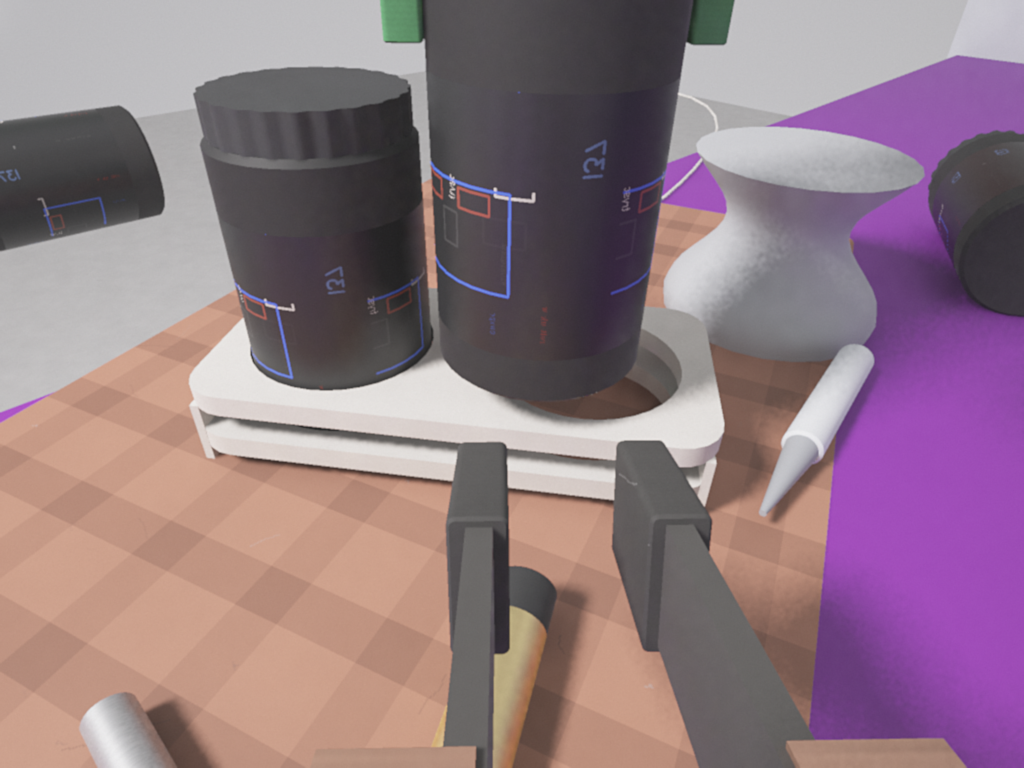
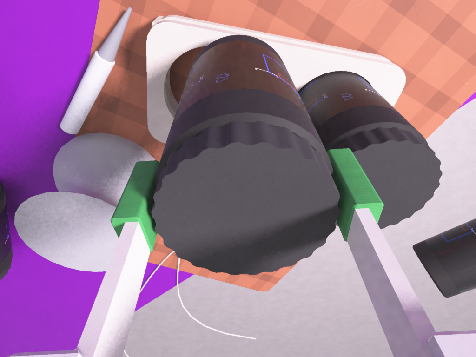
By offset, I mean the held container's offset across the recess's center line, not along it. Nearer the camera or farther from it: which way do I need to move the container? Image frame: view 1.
Farther from it.

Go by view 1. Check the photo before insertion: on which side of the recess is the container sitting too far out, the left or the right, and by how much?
The left, 17.2 mm
